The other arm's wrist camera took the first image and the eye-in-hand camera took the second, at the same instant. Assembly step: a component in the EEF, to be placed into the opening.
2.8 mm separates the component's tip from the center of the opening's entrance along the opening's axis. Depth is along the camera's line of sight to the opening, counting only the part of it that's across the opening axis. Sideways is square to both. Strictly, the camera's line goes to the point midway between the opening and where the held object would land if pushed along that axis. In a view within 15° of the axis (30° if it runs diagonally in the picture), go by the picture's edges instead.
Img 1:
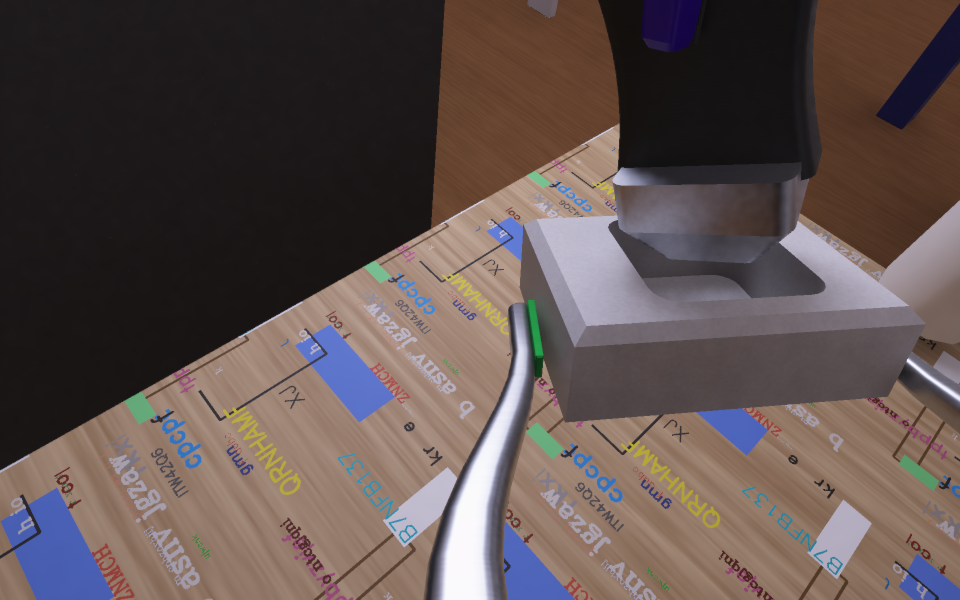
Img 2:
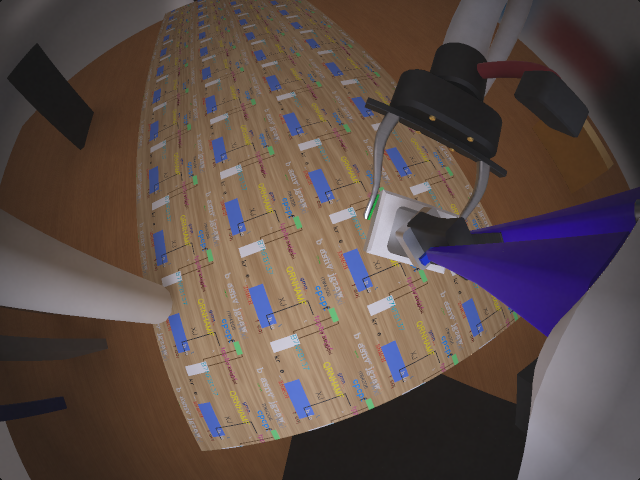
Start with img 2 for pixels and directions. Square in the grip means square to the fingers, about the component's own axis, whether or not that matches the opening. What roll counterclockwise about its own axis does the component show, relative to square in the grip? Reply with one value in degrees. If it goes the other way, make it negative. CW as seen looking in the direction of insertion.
16.6
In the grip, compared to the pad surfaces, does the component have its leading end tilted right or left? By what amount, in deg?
left, 6.4°
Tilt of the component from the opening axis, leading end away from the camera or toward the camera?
toward
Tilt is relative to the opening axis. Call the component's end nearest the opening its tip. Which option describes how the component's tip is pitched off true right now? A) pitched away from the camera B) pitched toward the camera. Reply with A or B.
B
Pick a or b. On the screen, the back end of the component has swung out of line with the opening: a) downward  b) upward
a
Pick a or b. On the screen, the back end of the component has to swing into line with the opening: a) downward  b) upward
b
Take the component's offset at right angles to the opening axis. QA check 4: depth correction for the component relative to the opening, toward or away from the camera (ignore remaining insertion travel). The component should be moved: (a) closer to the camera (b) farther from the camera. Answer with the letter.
b
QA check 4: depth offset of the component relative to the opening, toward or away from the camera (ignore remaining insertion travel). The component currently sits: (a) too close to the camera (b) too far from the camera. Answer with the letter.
a
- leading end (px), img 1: (717, 239)
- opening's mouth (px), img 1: (708, 252)
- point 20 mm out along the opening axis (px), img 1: (733, 154)
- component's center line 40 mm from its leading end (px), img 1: (708, 21)
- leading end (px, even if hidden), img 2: (413, 234)
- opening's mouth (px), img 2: (413, 234)
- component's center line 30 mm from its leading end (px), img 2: (440, 242)
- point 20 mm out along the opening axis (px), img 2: (424, 235)
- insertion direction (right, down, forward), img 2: [0.03, -0.06, 1.00]
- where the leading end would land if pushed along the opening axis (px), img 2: (411, 234)
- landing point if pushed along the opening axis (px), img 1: (714, 251)
